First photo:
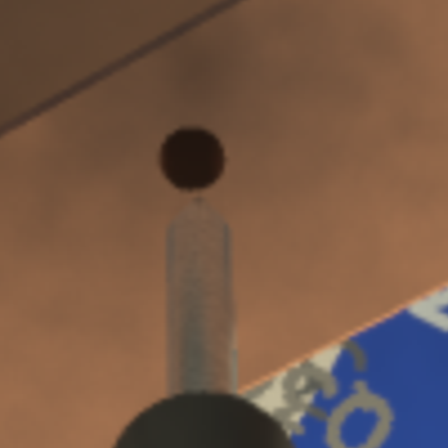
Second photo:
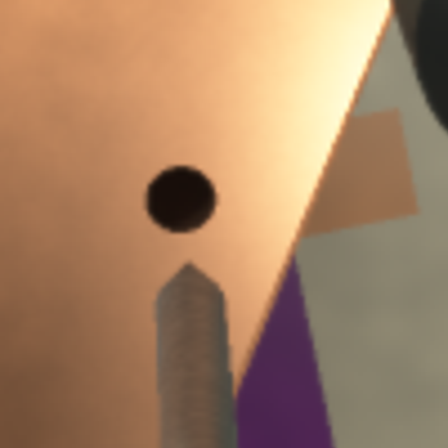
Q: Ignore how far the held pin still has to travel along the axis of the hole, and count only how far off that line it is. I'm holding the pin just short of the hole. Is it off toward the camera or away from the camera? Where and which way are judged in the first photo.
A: It's off toward the camera.

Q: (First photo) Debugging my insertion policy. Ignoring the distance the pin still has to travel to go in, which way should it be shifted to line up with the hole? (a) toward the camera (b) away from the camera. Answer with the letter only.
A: b

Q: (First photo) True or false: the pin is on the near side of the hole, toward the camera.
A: True
